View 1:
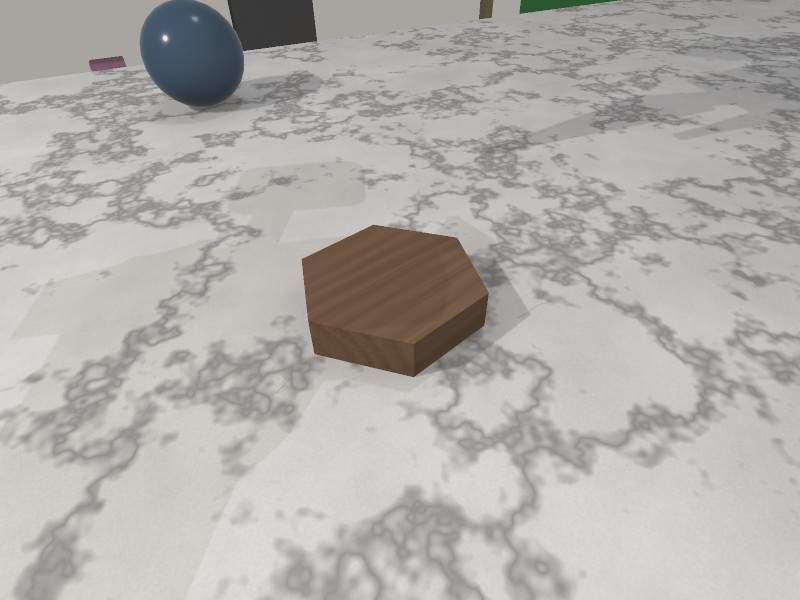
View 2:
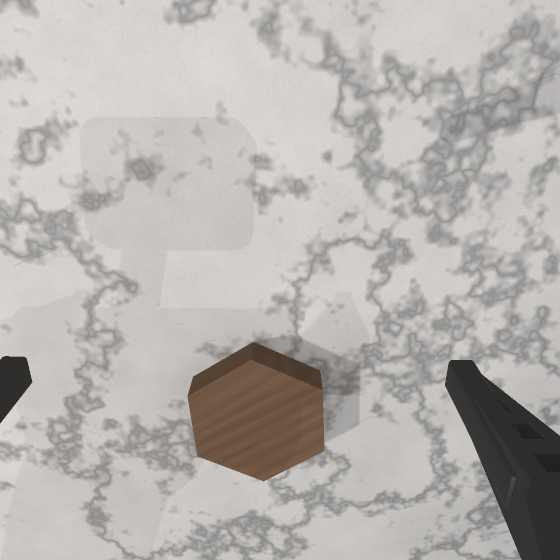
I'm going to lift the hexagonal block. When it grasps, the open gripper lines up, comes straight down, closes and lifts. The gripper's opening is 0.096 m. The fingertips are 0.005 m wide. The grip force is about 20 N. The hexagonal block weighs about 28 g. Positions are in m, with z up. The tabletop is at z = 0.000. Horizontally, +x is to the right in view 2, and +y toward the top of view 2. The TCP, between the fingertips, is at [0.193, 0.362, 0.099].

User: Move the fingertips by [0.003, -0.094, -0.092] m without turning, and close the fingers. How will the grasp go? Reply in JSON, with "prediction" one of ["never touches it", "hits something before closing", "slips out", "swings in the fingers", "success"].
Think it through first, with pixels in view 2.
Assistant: Open fingertips: [166, 425] and [368, 427]
Their height above the table: 0.007 m
Way in: clear.
The fingers overlap it by 0.008 m from their tips.
Width at the pads: 0.060 m
Once gripped, the pads press on it about 5° from head-on.
Weight: about 28 g
Center of mass: [258, 413], 0.008 m horizontally from the middle of where it's gripped
The pads can hold that.
Answer: {"prediction": "success"}

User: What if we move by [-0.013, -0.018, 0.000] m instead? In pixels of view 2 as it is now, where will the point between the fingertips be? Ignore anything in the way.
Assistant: [188, 431]

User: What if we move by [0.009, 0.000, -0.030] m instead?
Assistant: [279, 311]

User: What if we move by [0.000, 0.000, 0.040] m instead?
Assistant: [216, 514]

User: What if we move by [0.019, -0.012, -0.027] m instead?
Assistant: [313, 355]
